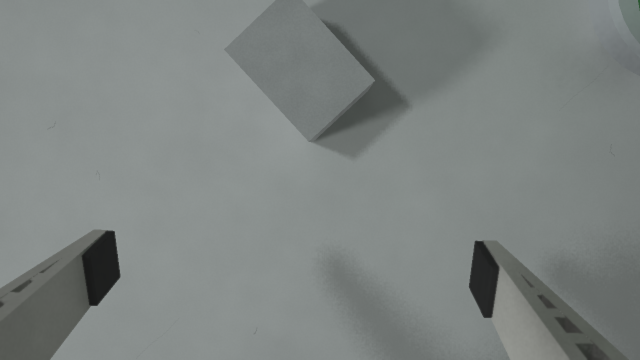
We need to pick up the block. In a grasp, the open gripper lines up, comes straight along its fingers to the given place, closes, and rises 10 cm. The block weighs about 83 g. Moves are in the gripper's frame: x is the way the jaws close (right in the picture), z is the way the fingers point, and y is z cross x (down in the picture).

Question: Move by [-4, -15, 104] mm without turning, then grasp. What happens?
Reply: A finger catches its edge, and pushes it aside.

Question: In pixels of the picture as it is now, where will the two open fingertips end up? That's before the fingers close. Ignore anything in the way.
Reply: [196, 124] and [409, 129]
